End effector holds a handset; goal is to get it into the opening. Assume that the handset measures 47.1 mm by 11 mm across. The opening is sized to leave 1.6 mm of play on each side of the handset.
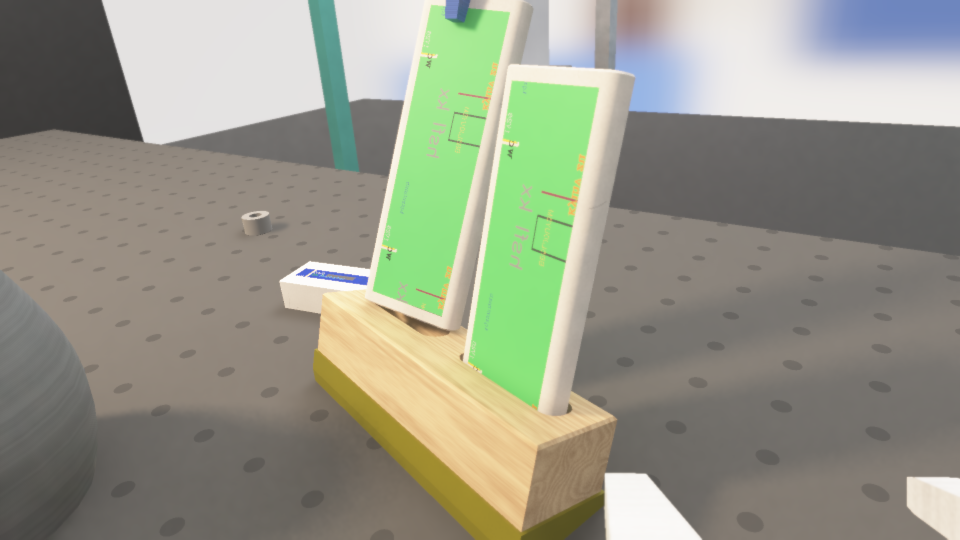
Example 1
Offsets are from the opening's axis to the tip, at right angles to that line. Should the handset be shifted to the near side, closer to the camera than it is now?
No
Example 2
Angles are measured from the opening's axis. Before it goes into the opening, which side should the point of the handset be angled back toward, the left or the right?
It should be angled back toward the right.
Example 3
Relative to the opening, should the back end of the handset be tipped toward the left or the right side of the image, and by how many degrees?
Toward the left side, 5 degrees
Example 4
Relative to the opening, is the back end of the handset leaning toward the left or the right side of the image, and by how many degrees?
Toward the right side, 5 degrees
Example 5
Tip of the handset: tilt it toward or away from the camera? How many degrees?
Away, 5°
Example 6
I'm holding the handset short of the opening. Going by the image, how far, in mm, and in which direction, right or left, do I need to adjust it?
1 mm, left
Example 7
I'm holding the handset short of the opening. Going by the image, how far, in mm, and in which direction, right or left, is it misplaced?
1 mm, right
